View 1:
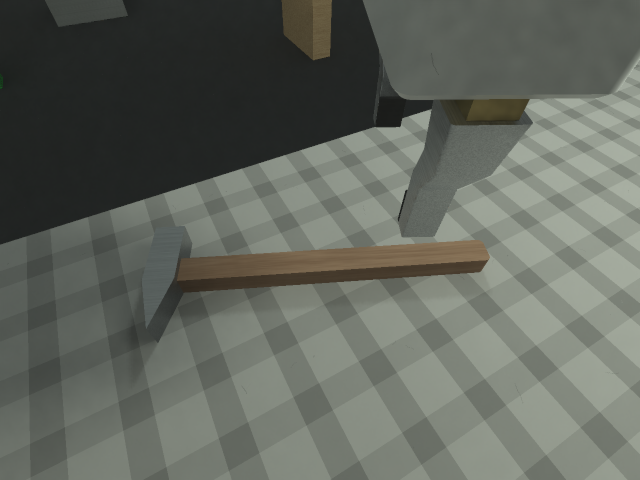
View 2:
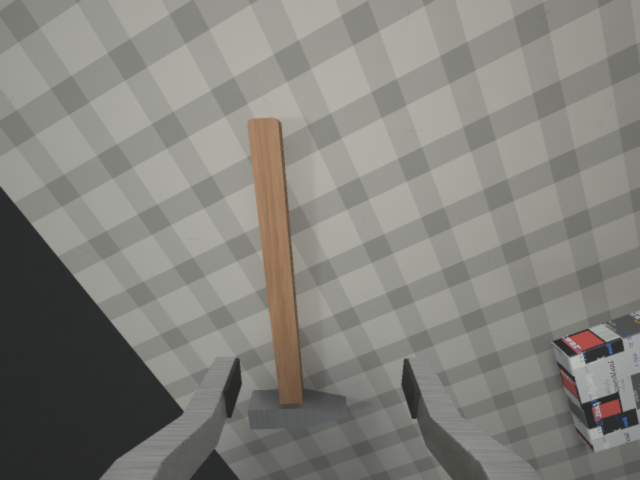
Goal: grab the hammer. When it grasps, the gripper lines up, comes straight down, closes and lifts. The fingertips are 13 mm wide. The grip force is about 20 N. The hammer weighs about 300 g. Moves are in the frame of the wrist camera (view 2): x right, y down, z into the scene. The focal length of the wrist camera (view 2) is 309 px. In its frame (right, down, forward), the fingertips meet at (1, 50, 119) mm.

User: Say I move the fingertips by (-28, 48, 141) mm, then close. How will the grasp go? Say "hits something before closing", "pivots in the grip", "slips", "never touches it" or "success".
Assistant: success

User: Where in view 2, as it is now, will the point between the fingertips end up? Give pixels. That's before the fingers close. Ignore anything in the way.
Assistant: (287, 357)

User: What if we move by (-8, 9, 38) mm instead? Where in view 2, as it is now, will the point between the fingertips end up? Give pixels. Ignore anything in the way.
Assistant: (304, 357)

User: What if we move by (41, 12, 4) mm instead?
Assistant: (423, 396)
